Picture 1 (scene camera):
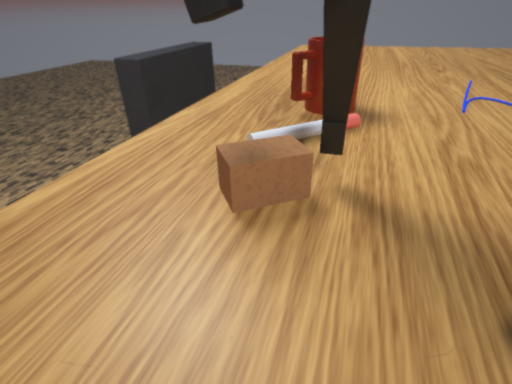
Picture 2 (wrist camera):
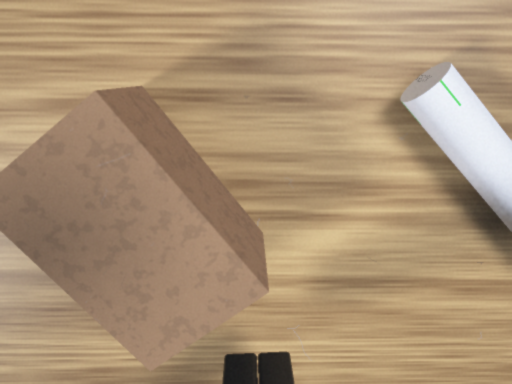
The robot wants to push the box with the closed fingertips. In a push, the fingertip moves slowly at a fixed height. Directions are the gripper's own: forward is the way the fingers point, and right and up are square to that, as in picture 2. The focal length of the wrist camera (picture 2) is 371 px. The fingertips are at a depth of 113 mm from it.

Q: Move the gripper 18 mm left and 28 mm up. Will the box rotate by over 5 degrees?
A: No

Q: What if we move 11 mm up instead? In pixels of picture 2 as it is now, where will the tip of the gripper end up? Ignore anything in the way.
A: (256, 346)
